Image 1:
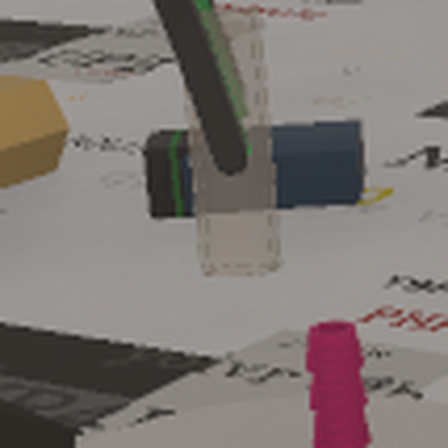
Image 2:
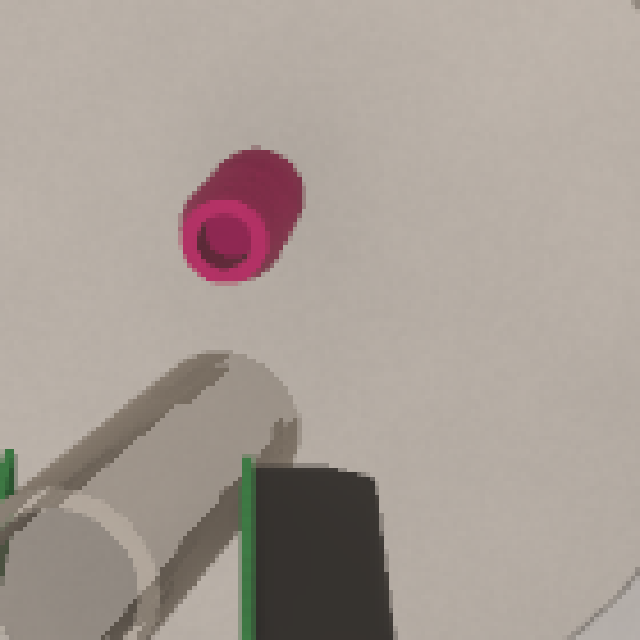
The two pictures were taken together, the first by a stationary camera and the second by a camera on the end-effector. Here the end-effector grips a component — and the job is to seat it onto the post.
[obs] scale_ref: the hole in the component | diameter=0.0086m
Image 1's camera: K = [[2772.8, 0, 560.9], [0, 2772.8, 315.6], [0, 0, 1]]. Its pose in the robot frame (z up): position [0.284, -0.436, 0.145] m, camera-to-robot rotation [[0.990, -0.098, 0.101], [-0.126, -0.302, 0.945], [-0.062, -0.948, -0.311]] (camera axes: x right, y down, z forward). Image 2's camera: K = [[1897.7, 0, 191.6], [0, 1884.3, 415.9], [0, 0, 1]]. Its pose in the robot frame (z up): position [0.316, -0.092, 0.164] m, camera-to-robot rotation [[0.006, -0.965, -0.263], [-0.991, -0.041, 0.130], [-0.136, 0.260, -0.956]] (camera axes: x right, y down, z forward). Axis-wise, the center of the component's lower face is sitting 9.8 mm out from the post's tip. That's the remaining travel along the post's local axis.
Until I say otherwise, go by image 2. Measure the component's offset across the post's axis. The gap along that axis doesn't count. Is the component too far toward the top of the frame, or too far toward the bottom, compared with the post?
Too far toward the bottom
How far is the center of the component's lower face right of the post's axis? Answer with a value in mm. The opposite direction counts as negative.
1.3
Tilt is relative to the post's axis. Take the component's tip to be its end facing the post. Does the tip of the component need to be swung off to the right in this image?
No.
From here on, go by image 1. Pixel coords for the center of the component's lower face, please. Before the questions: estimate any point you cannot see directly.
[241, 270]
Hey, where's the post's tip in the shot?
[331, 328]
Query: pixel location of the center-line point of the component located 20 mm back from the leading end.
[228, 122]
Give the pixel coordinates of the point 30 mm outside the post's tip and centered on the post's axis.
[312, 113]
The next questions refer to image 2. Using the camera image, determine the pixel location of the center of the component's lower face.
[224, 425]
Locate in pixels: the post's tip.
[224, 241]
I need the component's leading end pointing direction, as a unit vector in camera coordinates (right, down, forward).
[0.26, -0.24, 0.93]
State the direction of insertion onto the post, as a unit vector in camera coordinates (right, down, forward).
[0.14, -0.26, 0.96]
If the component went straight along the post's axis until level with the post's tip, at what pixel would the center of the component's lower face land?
[240, 391]
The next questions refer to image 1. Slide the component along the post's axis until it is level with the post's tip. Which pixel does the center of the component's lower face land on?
[248, 339]
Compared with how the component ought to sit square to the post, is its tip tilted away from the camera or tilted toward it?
Toward it
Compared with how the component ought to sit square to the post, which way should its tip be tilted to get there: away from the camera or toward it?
Away from the camera
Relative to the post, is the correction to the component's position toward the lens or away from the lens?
Away from the lens
